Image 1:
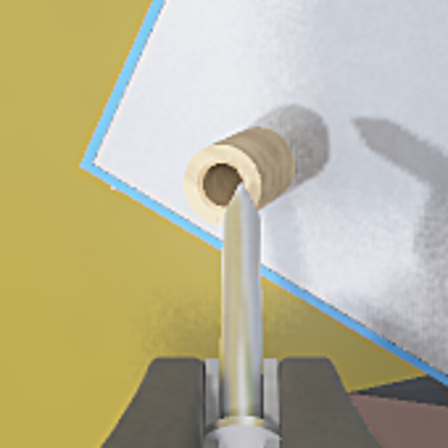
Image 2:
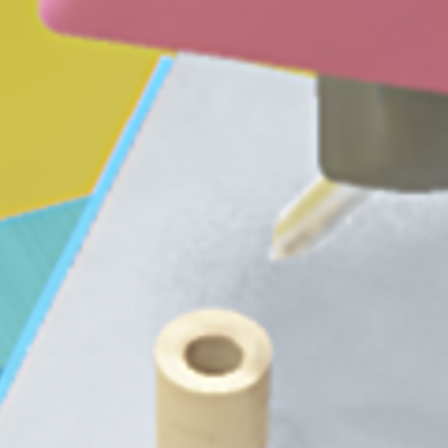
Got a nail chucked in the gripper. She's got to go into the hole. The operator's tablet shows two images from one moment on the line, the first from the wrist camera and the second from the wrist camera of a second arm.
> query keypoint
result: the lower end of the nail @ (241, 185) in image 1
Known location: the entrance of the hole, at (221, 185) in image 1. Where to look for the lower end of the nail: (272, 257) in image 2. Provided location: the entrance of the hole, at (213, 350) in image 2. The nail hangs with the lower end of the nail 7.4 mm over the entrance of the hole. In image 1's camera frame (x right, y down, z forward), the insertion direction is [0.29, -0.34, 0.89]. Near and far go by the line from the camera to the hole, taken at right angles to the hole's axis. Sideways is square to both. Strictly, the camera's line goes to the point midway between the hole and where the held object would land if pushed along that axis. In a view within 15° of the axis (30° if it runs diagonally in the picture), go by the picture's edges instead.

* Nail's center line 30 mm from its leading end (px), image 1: (241, 399)
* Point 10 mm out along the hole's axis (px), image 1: (190, 203)
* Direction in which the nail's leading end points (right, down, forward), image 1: [0.00, -0.73, 0.68]
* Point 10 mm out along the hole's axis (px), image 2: (216, 251)
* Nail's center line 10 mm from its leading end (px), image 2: (323, 208)
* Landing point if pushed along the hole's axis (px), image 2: (269, 330)
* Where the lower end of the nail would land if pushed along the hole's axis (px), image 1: (262, 173)
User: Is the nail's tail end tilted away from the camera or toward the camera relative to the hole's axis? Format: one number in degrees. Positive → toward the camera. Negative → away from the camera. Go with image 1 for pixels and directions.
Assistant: 0
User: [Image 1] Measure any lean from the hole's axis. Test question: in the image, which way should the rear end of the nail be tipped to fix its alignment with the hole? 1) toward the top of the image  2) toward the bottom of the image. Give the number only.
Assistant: 1
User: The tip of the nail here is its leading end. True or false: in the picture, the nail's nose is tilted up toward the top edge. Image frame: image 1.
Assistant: True
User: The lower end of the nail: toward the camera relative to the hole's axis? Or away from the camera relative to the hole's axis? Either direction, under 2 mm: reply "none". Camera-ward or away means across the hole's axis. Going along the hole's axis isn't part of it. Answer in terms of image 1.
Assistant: Toward
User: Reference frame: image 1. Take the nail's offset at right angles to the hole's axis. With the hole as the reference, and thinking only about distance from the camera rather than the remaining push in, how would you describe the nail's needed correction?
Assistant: Further from the camera
